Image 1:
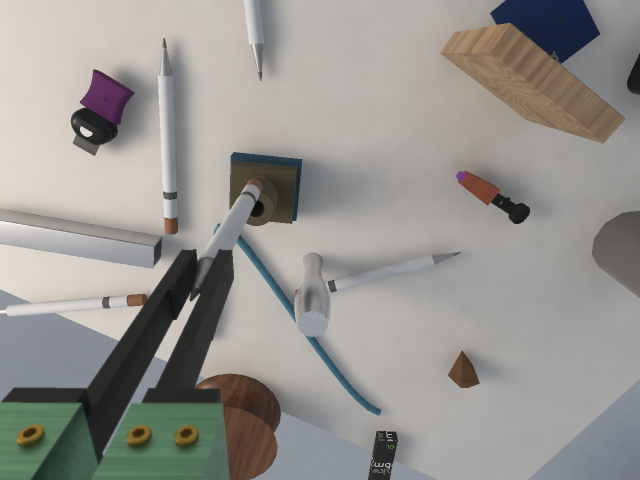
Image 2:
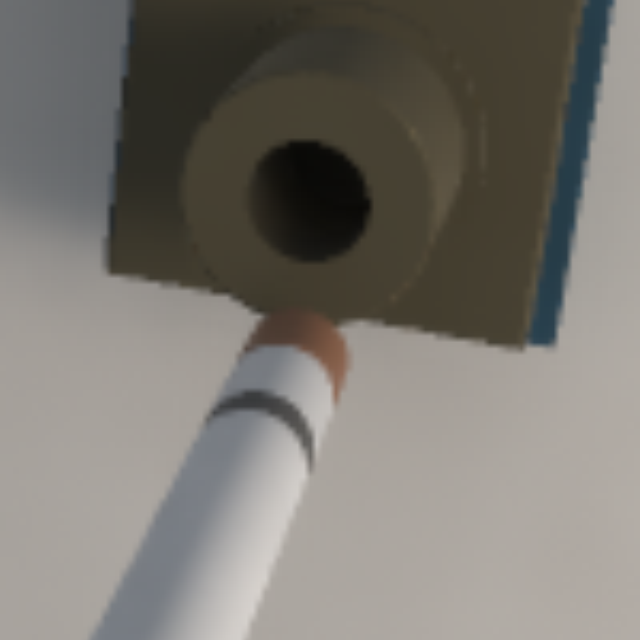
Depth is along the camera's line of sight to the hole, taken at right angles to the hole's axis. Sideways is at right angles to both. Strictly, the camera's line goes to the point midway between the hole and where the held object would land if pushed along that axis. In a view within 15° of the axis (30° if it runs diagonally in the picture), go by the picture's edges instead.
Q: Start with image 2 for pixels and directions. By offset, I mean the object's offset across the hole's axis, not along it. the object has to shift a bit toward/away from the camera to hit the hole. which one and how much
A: toward, 13 mm

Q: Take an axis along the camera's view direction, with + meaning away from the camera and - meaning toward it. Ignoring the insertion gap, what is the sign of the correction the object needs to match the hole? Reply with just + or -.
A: -
